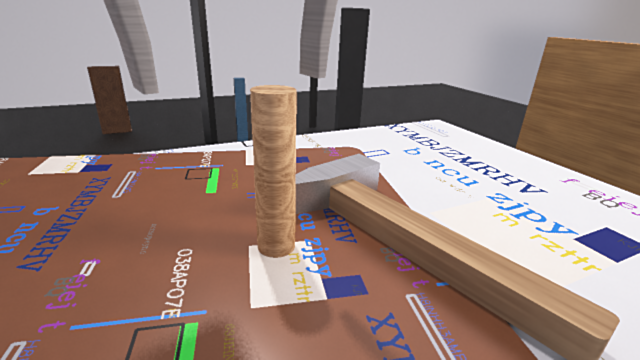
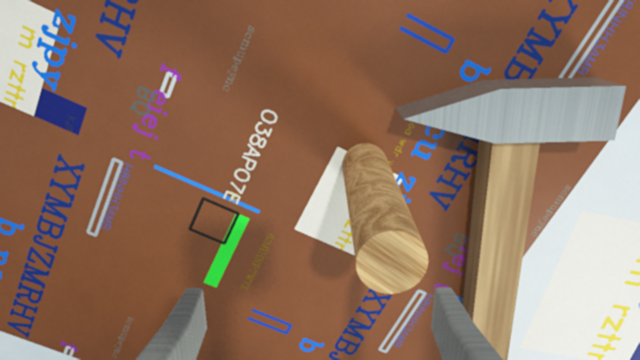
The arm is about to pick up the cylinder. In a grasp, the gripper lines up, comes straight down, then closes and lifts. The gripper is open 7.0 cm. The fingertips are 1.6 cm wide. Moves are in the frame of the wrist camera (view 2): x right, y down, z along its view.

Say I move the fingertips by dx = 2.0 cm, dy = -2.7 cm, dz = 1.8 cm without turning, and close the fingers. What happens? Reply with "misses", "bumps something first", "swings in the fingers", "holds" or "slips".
holds
